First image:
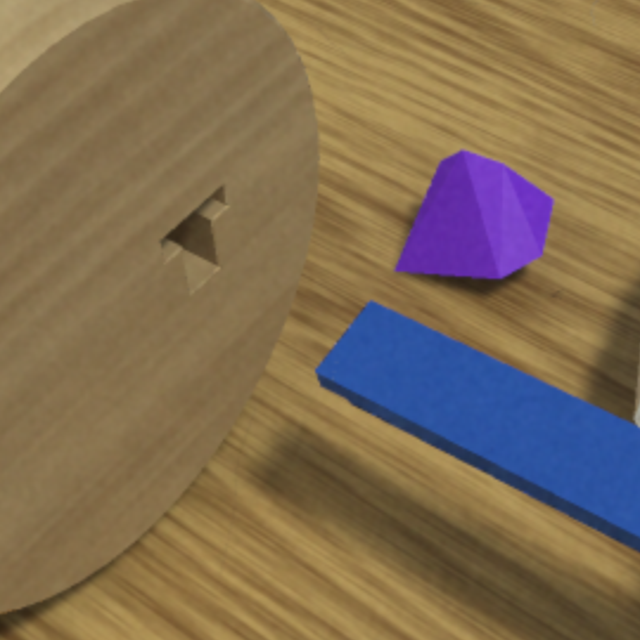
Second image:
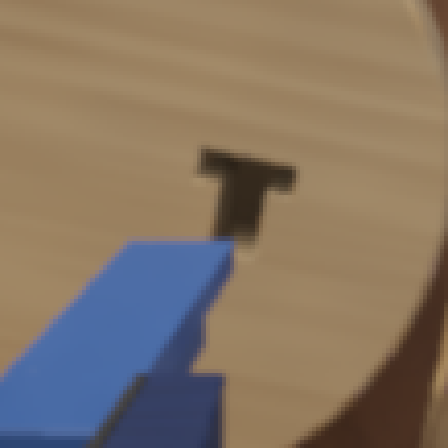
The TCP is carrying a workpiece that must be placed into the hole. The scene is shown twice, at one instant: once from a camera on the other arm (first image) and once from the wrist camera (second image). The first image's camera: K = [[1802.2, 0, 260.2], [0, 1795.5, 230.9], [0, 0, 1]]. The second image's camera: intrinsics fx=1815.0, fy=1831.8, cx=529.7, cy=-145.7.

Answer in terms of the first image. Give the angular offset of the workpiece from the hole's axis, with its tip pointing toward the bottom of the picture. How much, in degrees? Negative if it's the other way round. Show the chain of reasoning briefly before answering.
Tip at [350, 360]
30 mm back along its center line: [549, 460]
If it were straight, that would be at [549, 463]
The difference has a component of 2.6 px toward the top of the picture
At about 8.3 px/mm, that's 2.6 / 8.3 = 0.3 mm
Its back end leans asin(0.3 / 30) = 1° that way, so its tip points toward the bottom of the picture
So: +1
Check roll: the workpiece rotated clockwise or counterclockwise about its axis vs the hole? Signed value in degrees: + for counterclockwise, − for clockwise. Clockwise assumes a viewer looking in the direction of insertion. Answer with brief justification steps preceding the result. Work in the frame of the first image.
Across its tip, its midline runs from [324, 394] to [375, 328]
Matched to the hole, that would run from [323, 388] to [376, 333]
So it's rolled about 11° counterclockwise
So: +11
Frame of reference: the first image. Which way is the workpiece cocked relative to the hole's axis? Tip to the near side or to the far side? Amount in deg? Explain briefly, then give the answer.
If it were straight, the workpiece would be seen about 64° from end-on
It's seen about 63° from end-on
Its back end leans 64 - 63 = 1° to the near side, so its tip points to the far side
So: 1 degree to the far side
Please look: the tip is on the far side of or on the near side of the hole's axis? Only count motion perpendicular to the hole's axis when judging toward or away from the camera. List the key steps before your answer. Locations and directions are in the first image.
The first image: tip at [350, 360], hole at [199, 247]
The second image: tip at [182, 292], hole at [240, 206]
Let g be the gap along the axis, d the offset away from the first image's camera, and s the offset downward in the first image
s ≈ 4.4 mm
In the first image it looks 23.9 mm out along the axis: 0.85 g + 0.53 d - 0.01 s = 23.9
In the second image it looks 0.1 mm across the axis (right is positive): 0.85 d - 0.53 s = 0.1
Solving: g = 26.4 mm, d = 2.9 mm
So: far side
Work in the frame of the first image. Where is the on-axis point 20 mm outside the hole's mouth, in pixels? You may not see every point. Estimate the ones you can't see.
[316, 305]
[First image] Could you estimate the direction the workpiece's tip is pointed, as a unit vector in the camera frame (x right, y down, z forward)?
[-0.77, -0.36, 0.52]
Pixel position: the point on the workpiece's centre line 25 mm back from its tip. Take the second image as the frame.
[140, 351]
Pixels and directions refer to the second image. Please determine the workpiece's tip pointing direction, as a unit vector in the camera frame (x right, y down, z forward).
[-0.02, 0.00, 1.00]
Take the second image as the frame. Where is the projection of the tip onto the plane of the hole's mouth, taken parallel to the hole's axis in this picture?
[218, 240]
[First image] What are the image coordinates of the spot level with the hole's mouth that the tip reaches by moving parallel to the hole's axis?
[195, 281]
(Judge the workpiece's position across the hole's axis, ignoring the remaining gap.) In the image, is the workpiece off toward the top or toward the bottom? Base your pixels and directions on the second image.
Bottom
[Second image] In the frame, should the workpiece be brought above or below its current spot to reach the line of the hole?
Above
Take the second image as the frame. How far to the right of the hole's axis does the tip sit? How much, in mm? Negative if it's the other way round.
-2.9
